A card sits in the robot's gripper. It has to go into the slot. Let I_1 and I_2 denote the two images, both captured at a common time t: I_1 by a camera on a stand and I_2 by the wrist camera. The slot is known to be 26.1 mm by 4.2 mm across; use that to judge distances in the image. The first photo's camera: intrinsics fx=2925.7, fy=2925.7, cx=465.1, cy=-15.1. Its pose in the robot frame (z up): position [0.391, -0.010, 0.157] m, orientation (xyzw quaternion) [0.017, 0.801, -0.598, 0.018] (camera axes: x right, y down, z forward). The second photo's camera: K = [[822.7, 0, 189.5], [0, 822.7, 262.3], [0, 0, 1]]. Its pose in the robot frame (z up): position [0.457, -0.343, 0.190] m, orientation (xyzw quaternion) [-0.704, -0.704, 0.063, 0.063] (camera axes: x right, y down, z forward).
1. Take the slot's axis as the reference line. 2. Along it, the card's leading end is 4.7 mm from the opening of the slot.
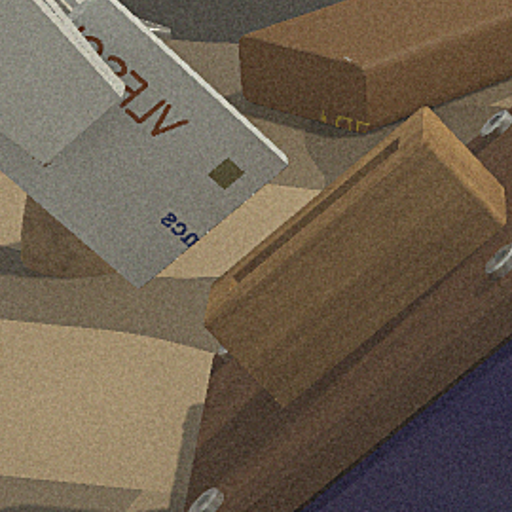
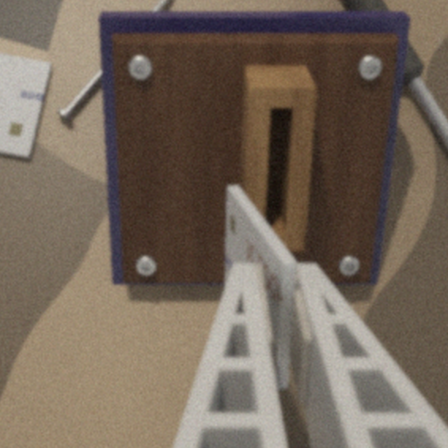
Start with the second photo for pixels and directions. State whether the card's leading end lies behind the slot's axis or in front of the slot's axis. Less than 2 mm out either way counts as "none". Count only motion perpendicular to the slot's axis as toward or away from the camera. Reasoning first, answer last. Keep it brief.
The second photo: leading end at (230, 242), slot at (278, 173)
The first photo: leading end at (213, 224), slot at (314, 213)
Let g be the gap along the axis, d the offset away from the second photo's camera, and s the offset to the right in the second photo
s ≈ -11.2 mm
In the second photo it looks 10.6 mm out along the axis: 0.39 g + 0.92 d + 0.08 s = 10.6
In the first photo it looks 7.4 mm out along the axis: 0.97 g + 0.02 d - 0.24 s = 7.4
Solving: g = 4.6 mm, d = 10.5 mm
Answer: Behind
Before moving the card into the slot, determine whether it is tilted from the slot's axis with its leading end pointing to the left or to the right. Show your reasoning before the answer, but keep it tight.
Leading end at (230, 242)
30 mm back along its center line: (282, 322)
If it were straight, that would be at (238, 326)
The difference has a component of 43.4 px to the right
At about 6.16 px/mm, that's 43.4 / 6.16 = 7.0 mm
Its tail end leans asin(7.0 / 30) = 13° that way, so its leading end points to the left
Answer: Left
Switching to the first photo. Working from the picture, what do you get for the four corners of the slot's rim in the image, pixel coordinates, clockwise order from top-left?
(232, 276), (399, 136), (398, 148), (229, 290)
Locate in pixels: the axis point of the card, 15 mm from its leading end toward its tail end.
(126, 146)
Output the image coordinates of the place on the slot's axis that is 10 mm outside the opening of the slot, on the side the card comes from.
(255, 152)
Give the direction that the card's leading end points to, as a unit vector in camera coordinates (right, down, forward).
[0.64, 0.64, 0.44]
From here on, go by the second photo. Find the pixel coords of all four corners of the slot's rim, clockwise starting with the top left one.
(270, 107), (293, 107), (285, 234), (264, 234)
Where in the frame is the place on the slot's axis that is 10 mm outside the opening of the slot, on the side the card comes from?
(283, 194)
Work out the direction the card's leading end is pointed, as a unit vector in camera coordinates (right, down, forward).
[-0.24, -0.46, 0.86]
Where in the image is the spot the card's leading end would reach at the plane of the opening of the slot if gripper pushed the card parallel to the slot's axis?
(229, 232)
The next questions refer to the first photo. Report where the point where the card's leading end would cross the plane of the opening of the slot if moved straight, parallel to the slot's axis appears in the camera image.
(239, 251)
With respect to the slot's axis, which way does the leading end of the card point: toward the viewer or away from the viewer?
Away
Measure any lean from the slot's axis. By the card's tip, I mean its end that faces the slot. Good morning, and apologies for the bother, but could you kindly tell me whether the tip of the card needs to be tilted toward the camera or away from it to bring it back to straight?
Toward
